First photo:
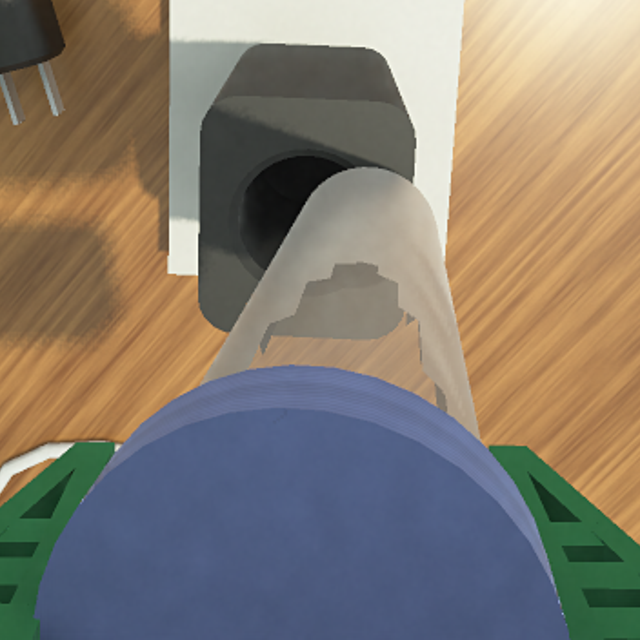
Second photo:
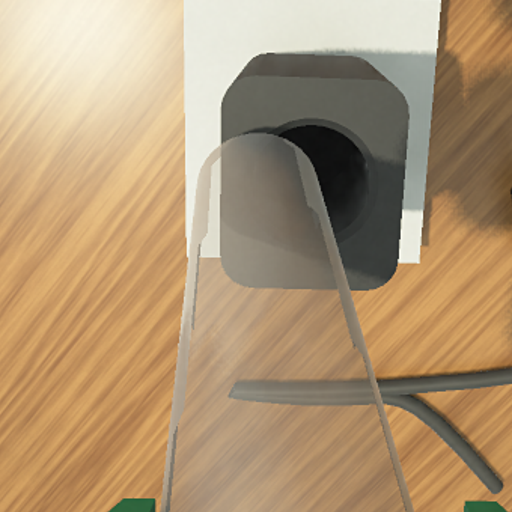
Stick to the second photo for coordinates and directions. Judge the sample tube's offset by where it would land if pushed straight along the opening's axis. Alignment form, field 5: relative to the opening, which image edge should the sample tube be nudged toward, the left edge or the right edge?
Right edge
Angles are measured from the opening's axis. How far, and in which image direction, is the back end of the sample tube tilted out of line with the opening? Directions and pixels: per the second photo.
5° to the right
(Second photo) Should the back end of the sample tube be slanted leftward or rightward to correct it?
It should be slanted leftward.
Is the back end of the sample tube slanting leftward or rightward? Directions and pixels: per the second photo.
It slants rightward.
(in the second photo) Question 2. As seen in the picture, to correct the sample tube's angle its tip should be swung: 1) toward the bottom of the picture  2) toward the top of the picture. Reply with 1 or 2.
1
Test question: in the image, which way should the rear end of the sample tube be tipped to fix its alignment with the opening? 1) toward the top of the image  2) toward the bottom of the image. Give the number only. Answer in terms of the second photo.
1
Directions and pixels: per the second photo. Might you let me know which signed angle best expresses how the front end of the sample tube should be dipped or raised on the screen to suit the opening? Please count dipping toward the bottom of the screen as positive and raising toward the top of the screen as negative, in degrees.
+8°
